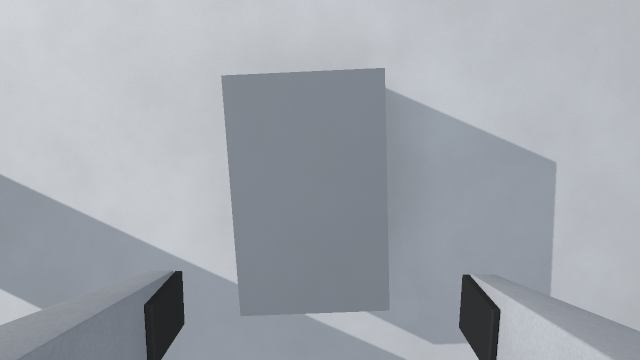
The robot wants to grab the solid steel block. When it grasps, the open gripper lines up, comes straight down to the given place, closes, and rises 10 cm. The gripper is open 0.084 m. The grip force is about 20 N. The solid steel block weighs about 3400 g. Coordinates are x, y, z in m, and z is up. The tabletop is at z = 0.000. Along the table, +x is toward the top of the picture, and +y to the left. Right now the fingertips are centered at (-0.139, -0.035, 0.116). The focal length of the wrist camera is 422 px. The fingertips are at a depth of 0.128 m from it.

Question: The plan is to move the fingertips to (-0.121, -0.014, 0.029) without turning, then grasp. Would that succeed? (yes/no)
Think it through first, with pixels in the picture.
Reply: Open fingertips: (196, 187) and (364, 189)
Their height above the table: 0.029 m
Way in: a finger hits the solid steel block at (374, 185).
Answer: no

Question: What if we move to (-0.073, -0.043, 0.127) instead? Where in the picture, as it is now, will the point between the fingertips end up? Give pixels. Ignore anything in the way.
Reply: (353, 72)

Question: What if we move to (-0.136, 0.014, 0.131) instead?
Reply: (139, 310)

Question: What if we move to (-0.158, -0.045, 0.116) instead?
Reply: (353, 356)

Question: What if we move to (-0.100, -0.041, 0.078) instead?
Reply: (337, 157)

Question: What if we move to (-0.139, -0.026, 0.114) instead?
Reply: (293, 296)

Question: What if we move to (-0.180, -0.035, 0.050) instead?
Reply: (322, 319)

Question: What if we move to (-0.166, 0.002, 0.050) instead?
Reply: (243, 289)

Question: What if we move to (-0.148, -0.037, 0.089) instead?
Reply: (328, 290)
